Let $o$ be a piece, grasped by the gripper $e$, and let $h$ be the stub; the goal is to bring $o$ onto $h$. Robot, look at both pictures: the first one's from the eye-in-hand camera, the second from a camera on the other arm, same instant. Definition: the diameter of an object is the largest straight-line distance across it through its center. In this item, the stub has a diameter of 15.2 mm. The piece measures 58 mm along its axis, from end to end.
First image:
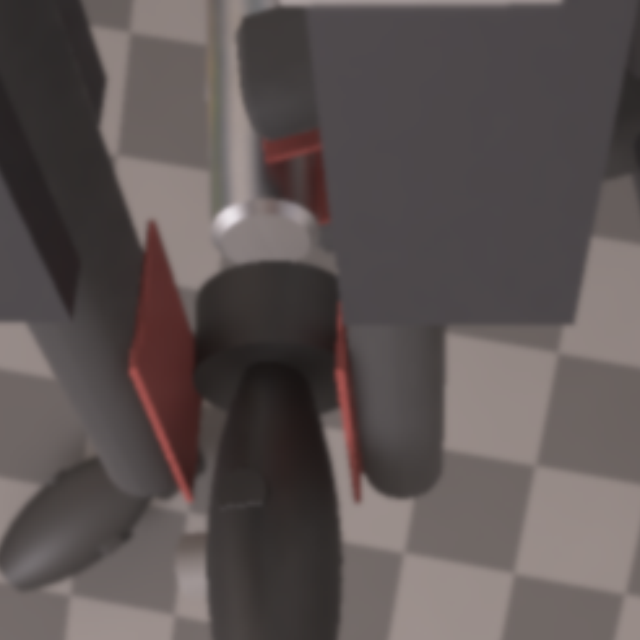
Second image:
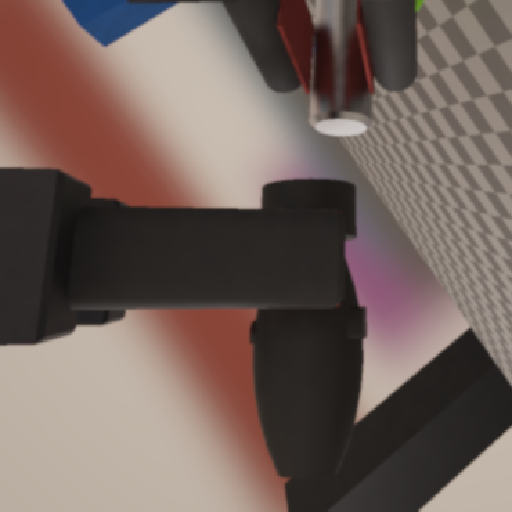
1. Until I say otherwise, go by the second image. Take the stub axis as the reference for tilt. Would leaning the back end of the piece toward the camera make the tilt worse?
No
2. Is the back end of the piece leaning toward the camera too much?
No
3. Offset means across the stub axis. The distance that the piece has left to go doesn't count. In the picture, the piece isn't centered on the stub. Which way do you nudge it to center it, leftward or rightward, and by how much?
Rightward, 6.7 mm
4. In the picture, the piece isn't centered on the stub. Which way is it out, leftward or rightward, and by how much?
Leftward, 6.7 mm
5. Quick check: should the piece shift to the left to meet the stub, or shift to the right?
It should shift to the right.
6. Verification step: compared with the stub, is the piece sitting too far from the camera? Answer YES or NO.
NO
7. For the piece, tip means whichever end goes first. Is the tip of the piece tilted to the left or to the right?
The tip is tilted to the left.
